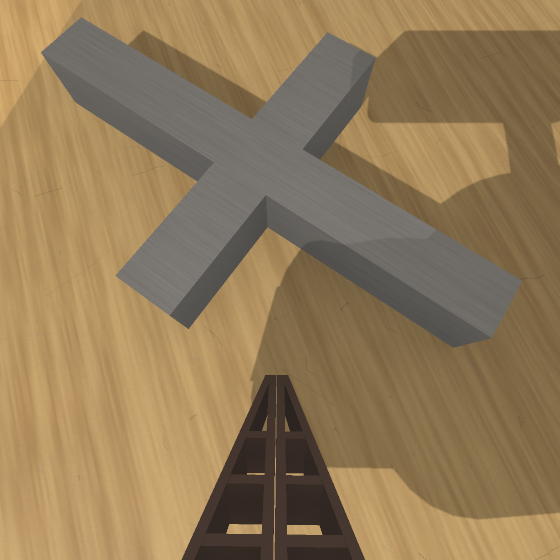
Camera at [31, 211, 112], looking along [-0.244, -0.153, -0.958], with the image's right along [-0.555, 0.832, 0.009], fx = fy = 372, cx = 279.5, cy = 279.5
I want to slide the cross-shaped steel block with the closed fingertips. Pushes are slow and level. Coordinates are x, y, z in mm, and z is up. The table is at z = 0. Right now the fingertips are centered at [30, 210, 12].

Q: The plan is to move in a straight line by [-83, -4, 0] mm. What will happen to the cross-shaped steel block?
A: It slides, and turns counterclockwise by about 30° (seen from above).

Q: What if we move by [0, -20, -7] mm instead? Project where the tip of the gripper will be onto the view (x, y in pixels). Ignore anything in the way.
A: [219, 348]

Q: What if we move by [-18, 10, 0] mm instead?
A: [347, 352]

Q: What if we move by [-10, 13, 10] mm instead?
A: [345, 382]

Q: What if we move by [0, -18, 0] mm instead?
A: [219, 348]
